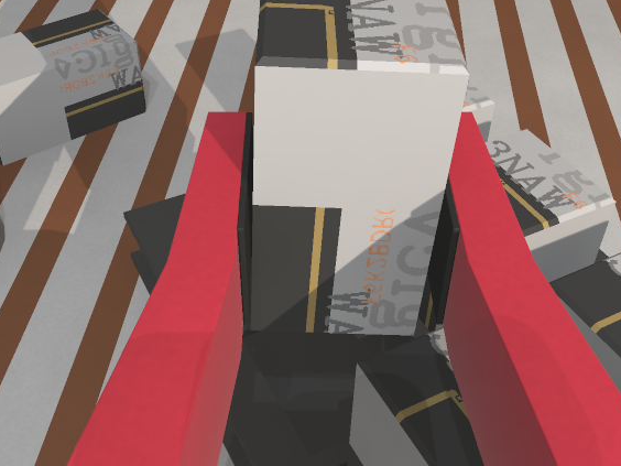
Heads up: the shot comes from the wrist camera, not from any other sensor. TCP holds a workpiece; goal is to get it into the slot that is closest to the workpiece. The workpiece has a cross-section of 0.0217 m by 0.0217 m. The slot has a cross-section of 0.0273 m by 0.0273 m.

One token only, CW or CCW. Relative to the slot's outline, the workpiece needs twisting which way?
CCW
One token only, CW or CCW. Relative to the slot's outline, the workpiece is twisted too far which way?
CW
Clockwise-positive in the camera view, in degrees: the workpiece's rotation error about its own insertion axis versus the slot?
27°
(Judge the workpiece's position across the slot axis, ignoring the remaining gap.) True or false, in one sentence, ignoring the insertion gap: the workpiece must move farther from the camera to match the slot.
True, it must move farther from the camera.
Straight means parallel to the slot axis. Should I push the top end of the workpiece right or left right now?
Left
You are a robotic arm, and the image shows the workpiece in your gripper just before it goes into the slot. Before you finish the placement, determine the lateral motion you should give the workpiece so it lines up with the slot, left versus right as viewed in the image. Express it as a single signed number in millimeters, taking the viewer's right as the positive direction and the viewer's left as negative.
+3 mm
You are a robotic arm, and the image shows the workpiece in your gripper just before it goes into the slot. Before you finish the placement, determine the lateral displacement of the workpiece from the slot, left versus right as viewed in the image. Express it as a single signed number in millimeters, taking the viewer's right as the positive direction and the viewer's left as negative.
-3 mm
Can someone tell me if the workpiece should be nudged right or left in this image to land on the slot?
It should be nudged right.
